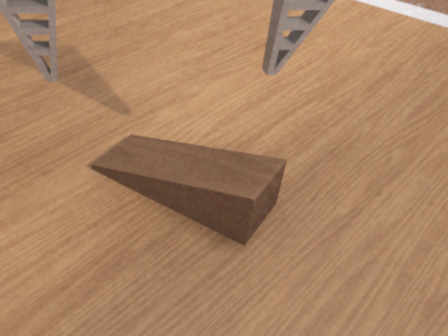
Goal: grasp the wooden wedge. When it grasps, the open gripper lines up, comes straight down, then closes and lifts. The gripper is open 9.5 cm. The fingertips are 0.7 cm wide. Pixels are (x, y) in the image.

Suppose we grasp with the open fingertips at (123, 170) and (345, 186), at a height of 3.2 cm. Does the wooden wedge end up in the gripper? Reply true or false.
false
